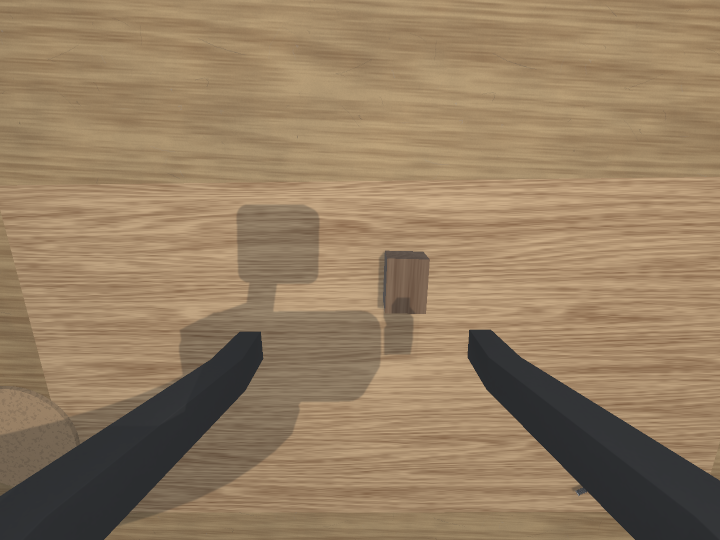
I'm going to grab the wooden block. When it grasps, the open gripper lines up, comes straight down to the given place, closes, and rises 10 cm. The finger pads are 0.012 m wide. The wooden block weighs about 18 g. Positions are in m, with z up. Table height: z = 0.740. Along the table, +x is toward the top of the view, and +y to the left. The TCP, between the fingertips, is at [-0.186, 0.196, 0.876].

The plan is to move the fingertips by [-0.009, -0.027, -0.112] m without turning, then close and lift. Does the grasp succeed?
Yes
